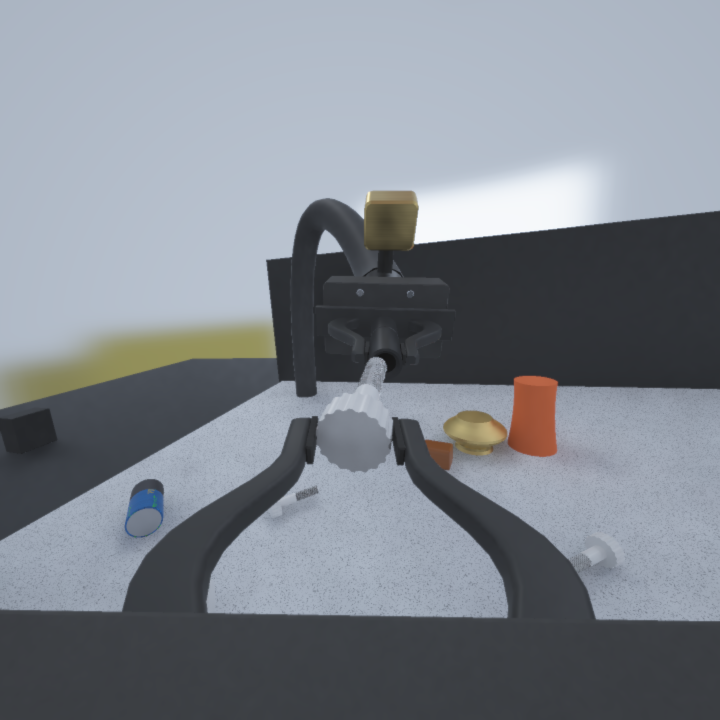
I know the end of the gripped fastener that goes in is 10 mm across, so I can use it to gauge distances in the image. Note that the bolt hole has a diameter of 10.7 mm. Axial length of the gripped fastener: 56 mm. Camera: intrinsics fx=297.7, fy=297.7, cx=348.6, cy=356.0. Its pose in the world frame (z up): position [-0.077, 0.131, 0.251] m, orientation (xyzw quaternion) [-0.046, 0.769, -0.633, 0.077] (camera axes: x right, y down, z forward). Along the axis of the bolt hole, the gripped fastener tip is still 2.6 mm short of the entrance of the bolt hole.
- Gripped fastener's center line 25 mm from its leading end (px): (368, 391)

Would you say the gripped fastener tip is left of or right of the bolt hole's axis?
Left

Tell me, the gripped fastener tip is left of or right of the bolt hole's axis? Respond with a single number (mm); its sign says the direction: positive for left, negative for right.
4.1
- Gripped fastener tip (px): (376, 366)

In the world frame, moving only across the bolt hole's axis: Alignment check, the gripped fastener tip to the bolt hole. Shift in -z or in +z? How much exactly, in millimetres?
0.3 mm -z

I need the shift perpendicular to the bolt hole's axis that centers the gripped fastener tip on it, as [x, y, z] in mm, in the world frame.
[-4.1, -0.3, -0.3]

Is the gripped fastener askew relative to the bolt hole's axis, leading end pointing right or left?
Right

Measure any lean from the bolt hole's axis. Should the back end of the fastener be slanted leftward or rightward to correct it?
It should be slanted rightward.

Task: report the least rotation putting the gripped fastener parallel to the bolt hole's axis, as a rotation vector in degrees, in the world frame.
[-1, 1, 7]
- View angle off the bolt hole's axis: 24 degrees
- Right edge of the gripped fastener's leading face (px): (386, 366)
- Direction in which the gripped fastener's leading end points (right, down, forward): [0.22, -0.38, 0.90]
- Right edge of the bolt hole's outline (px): (396, 364)
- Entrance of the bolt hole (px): (385, 364)
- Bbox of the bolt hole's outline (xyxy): [374, 354, 396, 374]

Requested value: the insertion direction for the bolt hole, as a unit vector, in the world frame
[0.06, -0.98, 0.21]
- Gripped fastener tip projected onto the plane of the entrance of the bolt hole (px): (376, 364)
